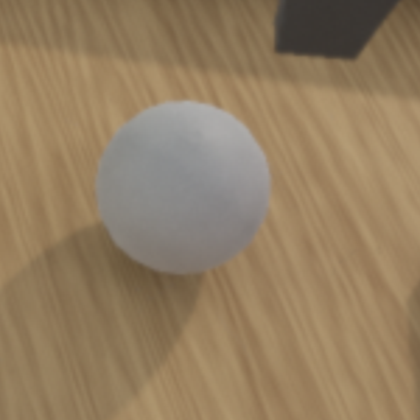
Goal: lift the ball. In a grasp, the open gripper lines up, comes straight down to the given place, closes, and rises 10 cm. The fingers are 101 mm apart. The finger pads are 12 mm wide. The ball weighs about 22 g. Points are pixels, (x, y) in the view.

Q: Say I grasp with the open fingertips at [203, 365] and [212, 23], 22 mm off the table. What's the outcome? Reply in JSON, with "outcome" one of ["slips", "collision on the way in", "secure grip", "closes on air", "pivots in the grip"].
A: {"outcome": "secure grip"}
